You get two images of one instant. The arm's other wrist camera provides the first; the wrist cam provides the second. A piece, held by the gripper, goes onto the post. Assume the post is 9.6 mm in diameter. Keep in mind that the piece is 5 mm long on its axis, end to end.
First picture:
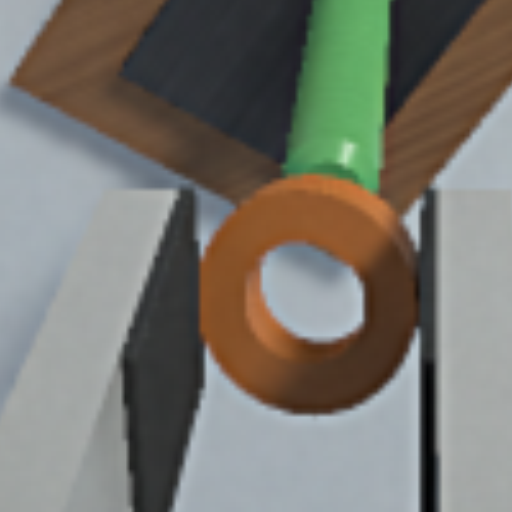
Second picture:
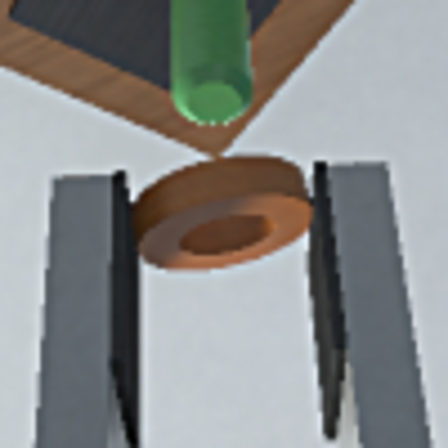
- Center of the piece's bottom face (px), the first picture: [318, 282]
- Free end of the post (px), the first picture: [330, 189]
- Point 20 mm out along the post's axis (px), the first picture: [313, 334]
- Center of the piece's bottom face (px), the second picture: [218, 195]
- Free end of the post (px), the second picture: [213, 103]
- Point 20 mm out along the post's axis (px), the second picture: [219, 229]
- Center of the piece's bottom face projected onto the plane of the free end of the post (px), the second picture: [214, 108]
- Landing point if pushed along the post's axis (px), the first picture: [329, 183]
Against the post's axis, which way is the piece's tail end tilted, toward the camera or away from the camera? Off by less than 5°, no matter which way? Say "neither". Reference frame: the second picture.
Away
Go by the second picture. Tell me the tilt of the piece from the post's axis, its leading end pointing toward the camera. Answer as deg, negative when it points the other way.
20
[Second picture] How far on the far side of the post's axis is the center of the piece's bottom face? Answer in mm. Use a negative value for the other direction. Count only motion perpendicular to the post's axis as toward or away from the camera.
1
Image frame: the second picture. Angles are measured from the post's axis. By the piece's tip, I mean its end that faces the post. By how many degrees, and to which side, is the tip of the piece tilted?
9° to the left
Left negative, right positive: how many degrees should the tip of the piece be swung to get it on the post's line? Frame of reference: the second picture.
9°
